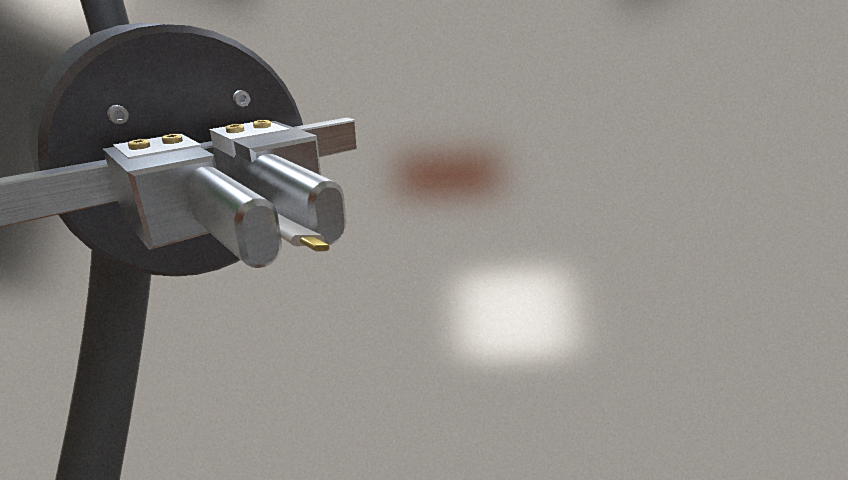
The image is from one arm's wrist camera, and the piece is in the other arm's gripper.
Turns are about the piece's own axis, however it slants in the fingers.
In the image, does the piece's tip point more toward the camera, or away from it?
Toward
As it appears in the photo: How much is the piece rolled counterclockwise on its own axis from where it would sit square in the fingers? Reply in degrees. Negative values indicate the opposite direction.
-17
